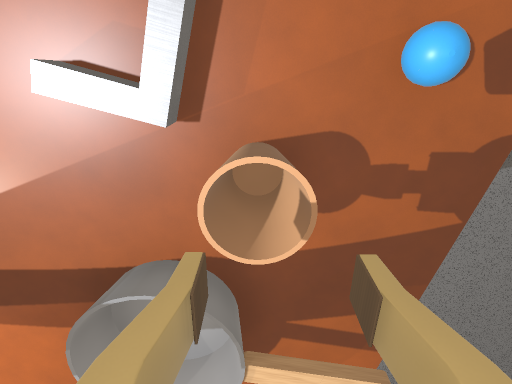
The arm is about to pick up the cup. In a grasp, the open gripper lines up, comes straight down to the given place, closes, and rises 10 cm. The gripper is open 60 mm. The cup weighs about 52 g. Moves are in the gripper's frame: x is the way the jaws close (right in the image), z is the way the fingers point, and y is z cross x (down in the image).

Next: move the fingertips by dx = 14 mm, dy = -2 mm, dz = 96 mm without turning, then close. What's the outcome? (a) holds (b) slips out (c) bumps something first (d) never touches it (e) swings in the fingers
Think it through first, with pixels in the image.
Open fingertips: (248, 186) and (332, 187)
Their height above the table: 38 mm
Way in: clear.
The fingers overlap it by 44 mm from their tips.
Width at the pads: 8 mm
Once gripped, the pads press on it about 20° from head-on.
Weight: about 52 g
Center of mass: (257, 187), 29 mm horizontally from the middle of where it's gripped
The pads can hold that.
Answer: a

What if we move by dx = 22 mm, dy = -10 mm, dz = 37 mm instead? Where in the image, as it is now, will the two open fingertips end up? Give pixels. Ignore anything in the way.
(260, 213) and (376, 214)

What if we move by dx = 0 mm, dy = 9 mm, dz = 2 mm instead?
(209, 289) and (347, 291)

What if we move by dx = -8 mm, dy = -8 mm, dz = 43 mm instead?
(204, 212) and (315, 213)

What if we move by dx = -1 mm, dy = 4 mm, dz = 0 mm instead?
(206, 283) and (349, 285)

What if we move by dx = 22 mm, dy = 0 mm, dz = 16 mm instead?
(259, 252) and (388, 254)

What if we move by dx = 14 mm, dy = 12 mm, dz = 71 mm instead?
(246, 220) and (338, 221)

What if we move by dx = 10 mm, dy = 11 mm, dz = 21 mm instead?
(236, 266) and (357, 268)
